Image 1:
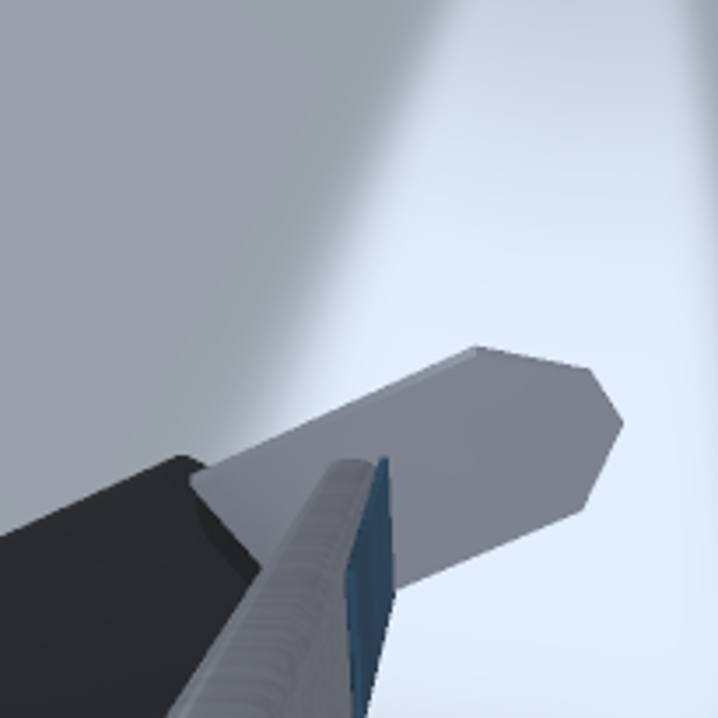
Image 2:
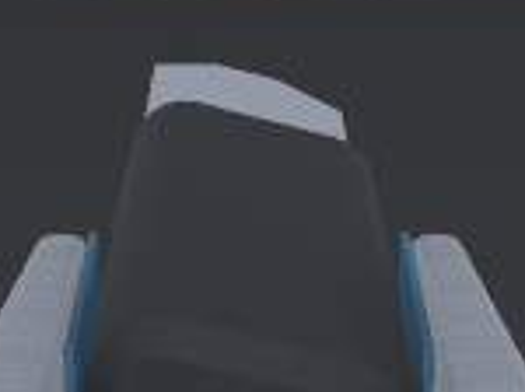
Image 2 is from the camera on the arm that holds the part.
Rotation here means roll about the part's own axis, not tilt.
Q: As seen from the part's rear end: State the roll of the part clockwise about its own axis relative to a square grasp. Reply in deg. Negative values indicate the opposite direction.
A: 15

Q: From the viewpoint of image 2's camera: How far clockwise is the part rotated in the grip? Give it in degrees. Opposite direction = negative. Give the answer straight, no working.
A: 15

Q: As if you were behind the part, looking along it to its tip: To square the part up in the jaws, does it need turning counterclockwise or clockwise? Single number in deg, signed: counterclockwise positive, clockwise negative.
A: 15
